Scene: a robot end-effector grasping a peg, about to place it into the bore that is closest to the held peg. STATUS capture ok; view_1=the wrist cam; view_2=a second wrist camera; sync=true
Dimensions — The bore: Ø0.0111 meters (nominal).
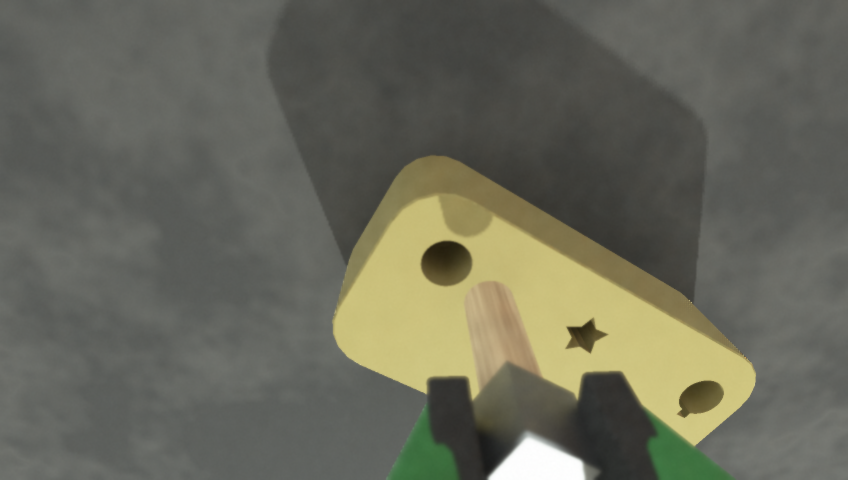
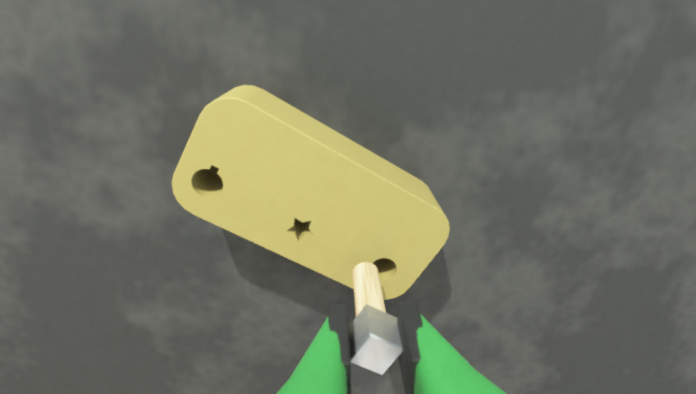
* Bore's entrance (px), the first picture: (446, 263)
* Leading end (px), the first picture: (488, 302)
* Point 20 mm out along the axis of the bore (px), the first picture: (454, 318)
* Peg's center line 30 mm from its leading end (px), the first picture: (520, 418)
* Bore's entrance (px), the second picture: (383, 269)
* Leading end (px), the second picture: (365, 273)
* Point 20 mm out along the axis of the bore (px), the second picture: (390, 302)
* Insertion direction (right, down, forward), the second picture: [-0.04, -0.41, 0.91]
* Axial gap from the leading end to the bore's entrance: 8.2 mm
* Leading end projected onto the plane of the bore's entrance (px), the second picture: (363, 261)
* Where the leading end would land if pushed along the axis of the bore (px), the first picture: (483, 281)
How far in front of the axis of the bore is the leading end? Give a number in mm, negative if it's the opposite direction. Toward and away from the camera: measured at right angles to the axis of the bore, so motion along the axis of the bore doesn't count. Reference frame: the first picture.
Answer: -6.0
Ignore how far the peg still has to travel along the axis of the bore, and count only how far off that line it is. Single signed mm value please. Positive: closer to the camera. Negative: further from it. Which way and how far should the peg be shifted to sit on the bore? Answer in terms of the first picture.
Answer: 6.0
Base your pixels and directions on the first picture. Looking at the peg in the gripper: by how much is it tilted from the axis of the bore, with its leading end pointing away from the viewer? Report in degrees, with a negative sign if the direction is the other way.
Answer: 0
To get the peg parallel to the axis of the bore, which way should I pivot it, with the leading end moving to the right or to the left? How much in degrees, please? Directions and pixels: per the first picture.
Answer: 0°
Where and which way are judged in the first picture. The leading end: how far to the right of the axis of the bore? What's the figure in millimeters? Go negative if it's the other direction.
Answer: 6.9
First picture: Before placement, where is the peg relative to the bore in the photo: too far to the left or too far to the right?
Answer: It's too far to the right.
